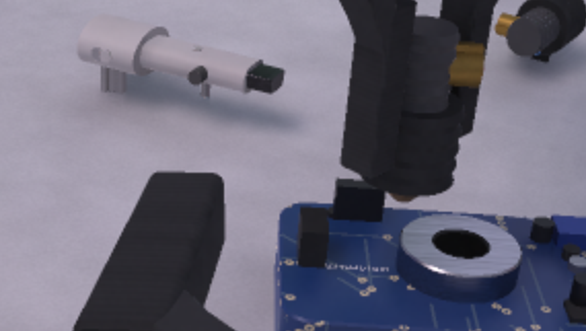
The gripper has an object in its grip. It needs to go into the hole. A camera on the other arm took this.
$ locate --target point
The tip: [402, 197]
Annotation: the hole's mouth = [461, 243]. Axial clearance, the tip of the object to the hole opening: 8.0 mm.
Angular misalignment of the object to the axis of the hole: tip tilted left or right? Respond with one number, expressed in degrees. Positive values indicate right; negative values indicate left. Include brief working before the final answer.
Tip at [402, 197]
30 mm back along its center line: [423, 56]
If it were straight, that would be at [423, 56]
The difference has a component of 0.2 px left
At about 5.35 px/mm, that's 0.2 / 5.35 = 0.0 mm
Its back end leans asin(0.0 / 30) = 0° that way
So: 0
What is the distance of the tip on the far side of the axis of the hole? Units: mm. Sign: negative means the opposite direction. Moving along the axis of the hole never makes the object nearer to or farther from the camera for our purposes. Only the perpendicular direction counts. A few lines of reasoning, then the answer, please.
Tip at [402, 197], hole at [461, 243]
Gap along the axis ≈ 8.0 mm
Pushed straight in, it lands at [397, 232]
Its miss has a component of 0.9 px away from the camera
Scale that way ≈ 2.39 px/mm
Offset = 0.9 / 2.39 = 0.4 mm
So: 0.4
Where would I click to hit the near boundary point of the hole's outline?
[459, 256]
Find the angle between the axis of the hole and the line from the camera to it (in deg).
61°
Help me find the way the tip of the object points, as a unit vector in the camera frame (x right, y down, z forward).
[-0.08, 0.85, 0.51]
